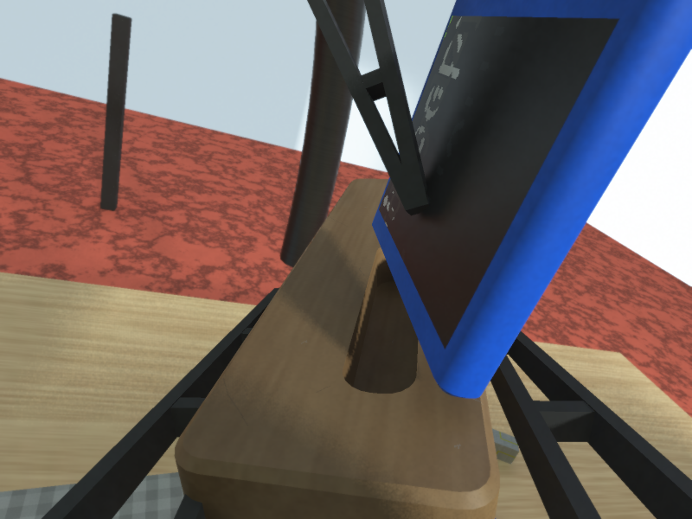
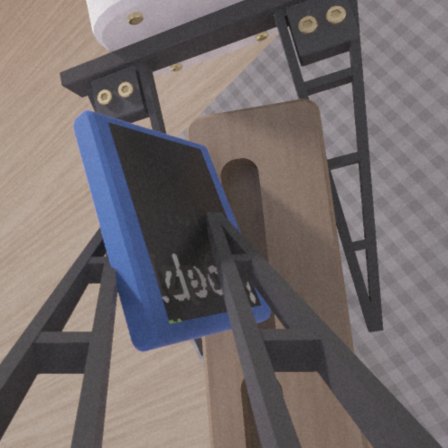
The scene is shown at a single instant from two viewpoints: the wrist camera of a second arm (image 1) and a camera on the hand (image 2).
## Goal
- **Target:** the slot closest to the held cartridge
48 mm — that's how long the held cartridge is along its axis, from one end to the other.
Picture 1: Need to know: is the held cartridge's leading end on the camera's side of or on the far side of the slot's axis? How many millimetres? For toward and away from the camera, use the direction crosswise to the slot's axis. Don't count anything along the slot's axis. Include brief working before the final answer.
Leading end at [410, 289], slot at [391, 297]
Gap along the axis ≈ 5.8 mm
Pushed straight in, it lands at [409, 318]
Its miss has a component of 20.4 px towards the camera
Scale that way ≈ 2.66 px/mm
Offset = 20.4 / 2.66 = 7.7 mm
=> camera's side, 7.7 mm
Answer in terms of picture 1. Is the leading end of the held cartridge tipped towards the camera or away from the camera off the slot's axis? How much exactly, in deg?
away, 1°
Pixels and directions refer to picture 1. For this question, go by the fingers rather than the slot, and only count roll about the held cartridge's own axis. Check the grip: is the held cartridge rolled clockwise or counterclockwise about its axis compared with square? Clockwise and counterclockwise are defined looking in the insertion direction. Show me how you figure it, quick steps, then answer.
Across its leading end, its midline runs from [397, 286] to [423, 292]
Square in the fingers, that would run from [397, 284] to [424, 295]
So it's rolled about 20° counterclockwise
=> counterclockwise
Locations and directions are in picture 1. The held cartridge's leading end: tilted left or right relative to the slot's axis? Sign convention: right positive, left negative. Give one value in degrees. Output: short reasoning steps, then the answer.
Leading end at [410, 289]
30 mm back along its center line: [487, 120]
If it were straight, that would be at [417, 108]
The difference has a component of 69.8 px right
At about 6.97 px/mm, that's 69.8 / 6.97 = 10.0 mm
Its tail end leans asin(10.0 / 30) = 19° that way, so its leading end points left
=> -19
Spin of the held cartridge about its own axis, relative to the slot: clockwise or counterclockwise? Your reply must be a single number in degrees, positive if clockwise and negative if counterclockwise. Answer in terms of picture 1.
-17
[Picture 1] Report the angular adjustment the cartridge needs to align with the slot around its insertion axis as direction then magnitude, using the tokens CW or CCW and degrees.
CW 17
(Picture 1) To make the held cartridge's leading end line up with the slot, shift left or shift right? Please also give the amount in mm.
left, 3.4 mm
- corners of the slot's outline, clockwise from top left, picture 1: [378, 243], [422, 245], [415, 396], [337, 388]
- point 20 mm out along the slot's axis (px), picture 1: [393, 198]
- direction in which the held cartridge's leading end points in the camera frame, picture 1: [-0.31, 0.85, 0.43]
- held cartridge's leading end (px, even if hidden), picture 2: [227, 227]
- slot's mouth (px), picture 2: [247, 254]
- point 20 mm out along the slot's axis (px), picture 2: [235, 252]
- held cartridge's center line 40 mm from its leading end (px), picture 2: [133, 221]
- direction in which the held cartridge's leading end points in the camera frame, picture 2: [0.66, 0.12, 0.74]
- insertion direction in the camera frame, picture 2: [0.37, 0.18, 0.91]
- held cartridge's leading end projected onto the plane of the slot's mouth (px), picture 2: [231, 229]
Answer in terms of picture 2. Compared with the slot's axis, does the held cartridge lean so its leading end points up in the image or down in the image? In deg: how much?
up, 1°
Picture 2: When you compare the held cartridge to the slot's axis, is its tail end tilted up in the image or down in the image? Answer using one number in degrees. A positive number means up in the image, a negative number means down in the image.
-1
